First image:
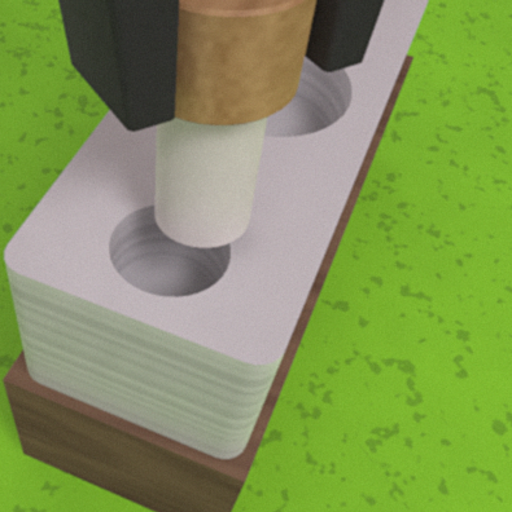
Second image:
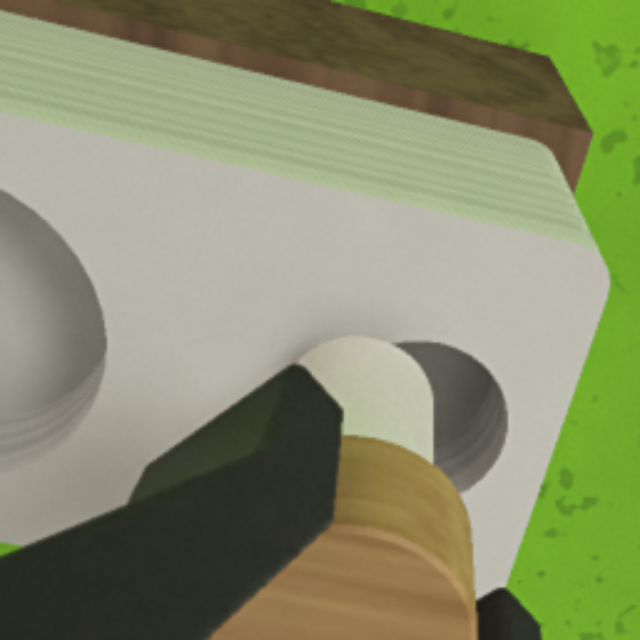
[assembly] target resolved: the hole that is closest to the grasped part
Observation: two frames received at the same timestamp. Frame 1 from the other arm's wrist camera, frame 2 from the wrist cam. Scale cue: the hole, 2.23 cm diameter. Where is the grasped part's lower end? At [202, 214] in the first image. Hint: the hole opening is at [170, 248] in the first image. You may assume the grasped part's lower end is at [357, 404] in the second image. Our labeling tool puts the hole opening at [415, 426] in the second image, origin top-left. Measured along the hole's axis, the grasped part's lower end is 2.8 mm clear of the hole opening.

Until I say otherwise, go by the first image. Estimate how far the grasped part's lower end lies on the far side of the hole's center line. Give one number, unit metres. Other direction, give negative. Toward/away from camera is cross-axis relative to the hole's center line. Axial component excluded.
0.0067

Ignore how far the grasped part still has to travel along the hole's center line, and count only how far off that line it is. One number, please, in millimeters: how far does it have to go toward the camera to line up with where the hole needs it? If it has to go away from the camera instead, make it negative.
+6.7 mm

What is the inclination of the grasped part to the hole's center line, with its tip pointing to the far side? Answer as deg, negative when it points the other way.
-4

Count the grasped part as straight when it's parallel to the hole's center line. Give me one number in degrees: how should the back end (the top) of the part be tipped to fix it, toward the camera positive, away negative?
+4°

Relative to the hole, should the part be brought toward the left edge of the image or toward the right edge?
It should be brought toward the left edge.

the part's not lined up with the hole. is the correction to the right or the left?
to the left

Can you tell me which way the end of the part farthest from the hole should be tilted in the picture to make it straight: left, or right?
Right

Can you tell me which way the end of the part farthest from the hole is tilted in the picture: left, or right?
Left
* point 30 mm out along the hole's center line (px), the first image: [186, 104]
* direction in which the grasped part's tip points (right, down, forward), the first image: [-0.02, 0.57, 0.82]
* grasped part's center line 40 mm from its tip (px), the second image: [342, 627]
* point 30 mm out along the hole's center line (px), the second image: [435, 569]
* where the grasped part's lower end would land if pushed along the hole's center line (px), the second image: [357, 392]
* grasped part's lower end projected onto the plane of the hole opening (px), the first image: [200, 225]

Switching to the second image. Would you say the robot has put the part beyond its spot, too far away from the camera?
No

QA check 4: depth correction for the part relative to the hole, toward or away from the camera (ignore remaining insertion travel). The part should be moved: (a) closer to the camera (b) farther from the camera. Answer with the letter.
b

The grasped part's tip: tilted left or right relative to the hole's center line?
right

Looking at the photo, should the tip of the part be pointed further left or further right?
It should be pointed further left.
